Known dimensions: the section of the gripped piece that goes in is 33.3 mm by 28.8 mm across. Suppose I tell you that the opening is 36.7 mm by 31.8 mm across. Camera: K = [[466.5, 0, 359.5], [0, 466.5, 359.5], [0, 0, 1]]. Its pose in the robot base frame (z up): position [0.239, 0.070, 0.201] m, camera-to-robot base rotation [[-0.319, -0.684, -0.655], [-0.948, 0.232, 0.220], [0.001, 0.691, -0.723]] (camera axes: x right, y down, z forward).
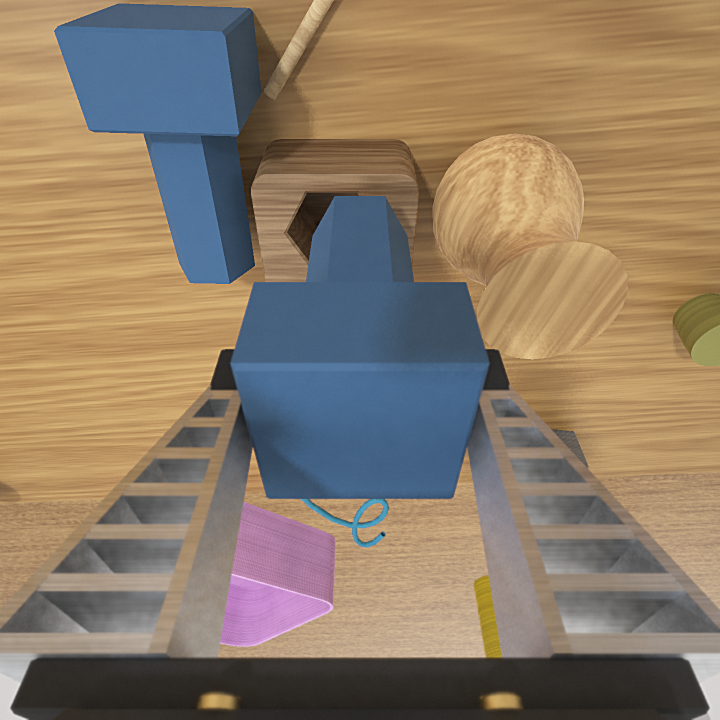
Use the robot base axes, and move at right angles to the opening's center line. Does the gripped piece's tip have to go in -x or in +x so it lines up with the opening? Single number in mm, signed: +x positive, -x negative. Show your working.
Move right ≈ -9.7 mm, along [-0.37, -0.93, 0.00]
Move away from the camera ≈ 8.7 mm, along [-0.93, 0.37, 0.00]
x: -9.7 × -0.37 + 8.7 × -0.93 = -4.5 mm
Final answer: -4.5
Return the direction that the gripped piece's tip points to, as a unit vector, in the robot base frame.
[0.00, 0.00, -1.00]
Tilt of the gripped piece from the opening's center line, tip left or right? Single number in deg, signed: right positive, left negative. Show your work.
Tip at (360, 235)
50 mm back along its center line: (360, 326)
If it were straight, that would be at (360, 326)
The difference has a component of 0.3 px left
At about 3.65 px/mm, that's 0.3 / 3.65 = 0.1 mm
Its tail end leans asin(0.1 / 50) = 0° that way
Final answer: 0
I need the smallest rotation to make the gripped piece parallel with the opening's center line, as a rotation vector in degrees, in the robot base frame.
[0, 0, 0]
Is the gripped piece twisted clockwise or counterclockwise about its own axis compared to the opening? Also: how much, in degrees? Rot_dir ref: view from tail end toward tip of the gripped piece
0°
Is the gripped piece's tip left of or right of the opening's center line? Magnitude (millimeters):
9.7 mm right
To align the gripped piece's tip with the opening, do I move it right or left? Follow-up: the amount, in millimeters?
9.7 mm left
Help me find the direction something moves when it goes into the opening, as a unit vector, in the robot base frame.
[0.00, 0.00, -1.00]
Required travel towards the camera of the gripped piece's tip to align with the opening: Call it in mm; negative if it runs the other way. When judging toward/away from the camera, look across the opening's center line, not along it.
-8.7
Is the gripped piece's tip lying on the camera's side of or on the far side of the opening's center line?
Camera's side
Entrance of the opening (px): (333, 233)
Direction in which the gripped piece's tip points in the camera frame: [0.00, -0.69, 0.72]
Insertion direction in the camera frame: [0.00, -0.69, 0.72]
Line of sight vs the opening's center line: 29°
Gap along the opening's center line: 16.8 mm
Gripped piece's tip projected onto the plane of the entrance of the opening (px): (359, 213)
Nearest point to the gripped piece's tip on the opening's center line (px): (331, 256)
